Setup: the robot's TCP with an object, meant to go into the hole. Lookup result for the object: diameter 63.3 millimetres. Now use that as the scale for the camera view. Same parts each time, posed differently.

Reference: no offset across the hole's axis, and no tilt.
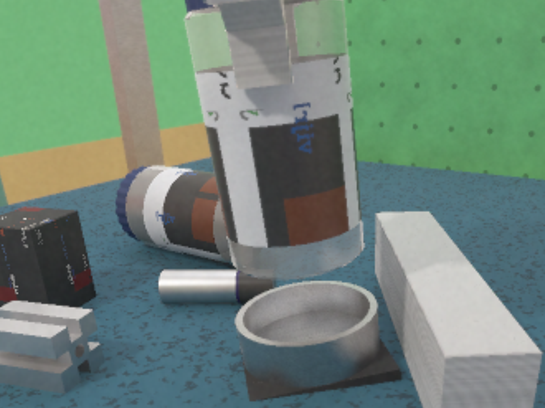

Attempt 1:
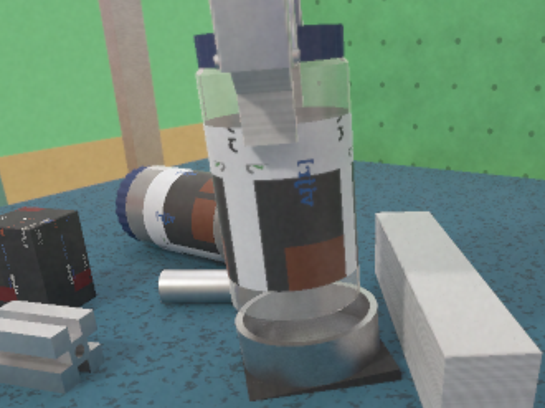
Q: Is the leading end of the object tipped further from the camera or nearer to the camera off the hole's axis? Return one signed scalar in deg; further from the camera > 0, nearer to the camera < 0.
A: -1
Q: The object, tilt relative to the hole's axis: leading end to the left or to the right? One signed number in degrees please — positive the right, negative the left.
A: -2
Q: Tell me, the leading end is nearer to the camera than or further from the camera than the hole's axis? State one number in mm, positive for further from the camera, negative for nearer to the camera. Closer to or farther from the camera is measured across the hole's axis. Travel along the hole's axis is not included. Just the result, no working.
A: -0.2
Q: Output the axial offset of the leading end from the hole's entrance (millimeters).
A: 9.0 mm

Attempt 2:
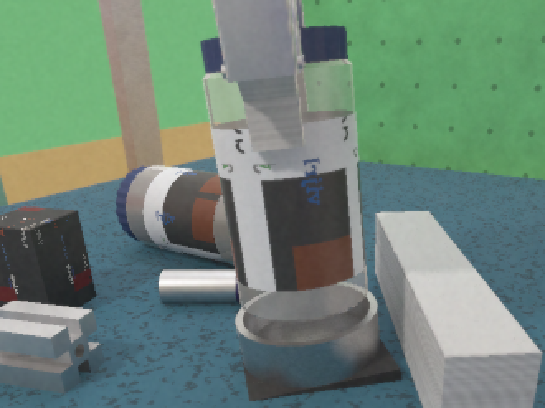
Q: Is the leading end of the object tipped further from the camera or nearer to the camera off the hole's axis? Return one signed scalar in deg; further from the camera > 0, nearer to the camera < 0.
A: -3
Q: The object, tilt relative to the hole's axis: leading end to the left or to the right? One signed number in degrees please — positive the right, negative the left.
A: -1
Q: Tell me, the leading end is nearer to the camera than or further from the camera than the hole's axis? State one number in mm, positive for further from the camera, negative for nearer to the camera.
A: 0.0
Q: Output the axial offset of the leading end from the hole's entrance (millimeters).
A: 7.1 mm

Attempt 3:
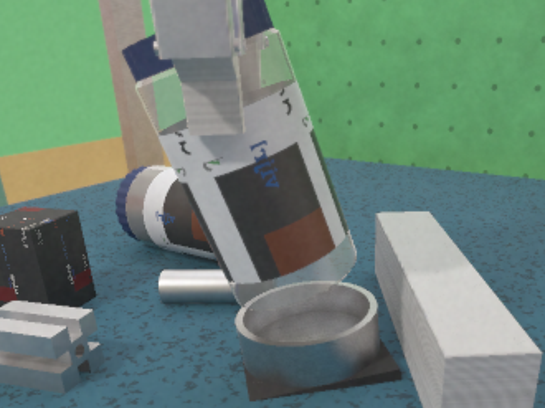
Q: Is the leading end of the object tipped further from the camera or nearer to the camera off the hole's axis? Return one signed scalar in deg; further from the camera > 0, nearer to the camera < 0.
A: 0
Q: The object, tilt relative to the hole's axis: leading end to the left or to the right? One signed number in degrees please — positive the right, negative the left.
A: 13
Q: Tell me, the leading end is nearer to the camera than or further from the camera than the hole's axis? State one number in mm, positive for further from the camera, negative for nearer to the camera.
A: 1.7
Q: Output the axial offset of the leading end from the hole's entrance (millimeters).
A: 17.4 mm

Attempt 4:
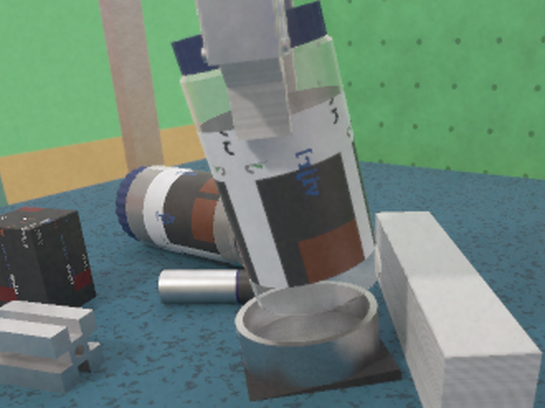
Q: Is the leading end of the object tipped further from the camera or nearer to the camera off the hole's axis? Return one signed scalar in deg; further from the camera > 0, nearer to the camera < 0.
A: 2
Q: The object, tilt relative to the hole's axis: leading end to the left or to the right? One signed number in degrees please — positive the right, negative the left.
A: 8
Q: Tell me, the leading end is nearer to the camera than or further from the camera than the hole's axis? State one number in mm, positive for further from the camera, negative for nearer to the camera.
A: -0.9
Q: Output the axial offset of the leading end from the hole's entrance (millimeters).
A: 13.9 mm

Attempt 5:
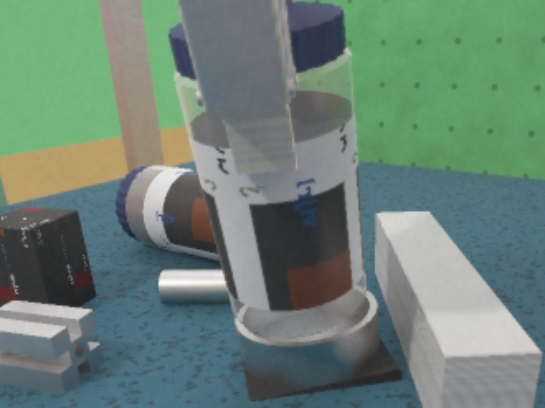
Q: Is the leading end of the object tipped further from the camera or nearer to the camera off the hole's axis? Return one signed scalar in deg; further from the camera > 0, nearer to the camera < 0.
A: 11
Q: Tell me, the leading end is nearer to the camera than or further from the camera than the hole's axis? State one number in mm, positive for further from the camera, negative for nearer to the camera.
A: -14.1
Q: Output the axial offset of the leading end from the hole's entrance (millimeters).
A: 14.2 mm

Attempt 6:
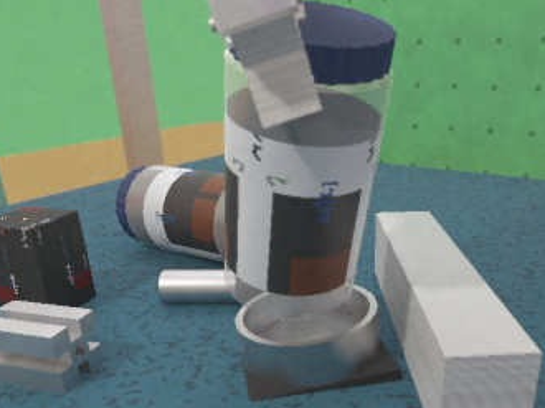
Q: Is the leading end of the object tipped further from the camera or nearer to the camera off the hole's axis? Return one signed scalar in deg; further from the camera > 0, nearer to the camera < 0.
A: 15
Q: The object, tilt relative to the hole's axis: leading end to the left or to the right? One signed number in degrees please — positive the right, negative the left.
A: -11
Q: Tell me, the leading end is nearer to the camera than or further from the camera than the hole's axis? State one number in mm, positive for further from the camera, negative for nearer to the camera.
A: 2.8
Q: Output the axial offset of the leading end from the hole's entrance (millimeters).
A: 16.1 mm

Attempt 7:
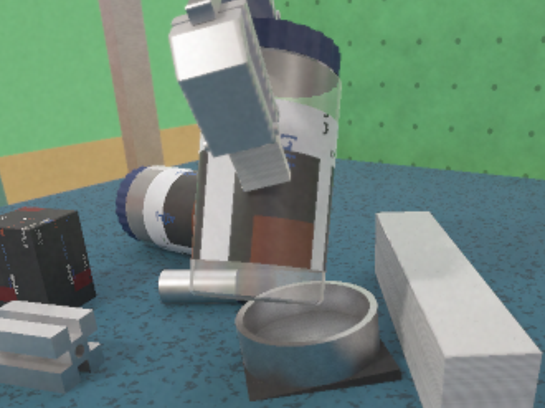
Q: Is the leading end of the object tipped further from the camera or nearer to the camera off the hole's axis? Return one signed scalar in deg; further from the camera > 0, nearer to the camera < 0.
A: -24
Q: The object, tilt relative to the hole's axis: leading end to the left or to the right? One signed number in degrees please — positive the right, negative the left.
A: -14
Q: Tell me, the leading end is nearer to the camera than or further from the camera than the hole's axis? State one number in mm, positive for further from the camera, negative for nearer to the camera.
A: -8.3
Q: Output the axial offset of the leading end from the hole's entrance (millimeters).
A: 13.6 mm
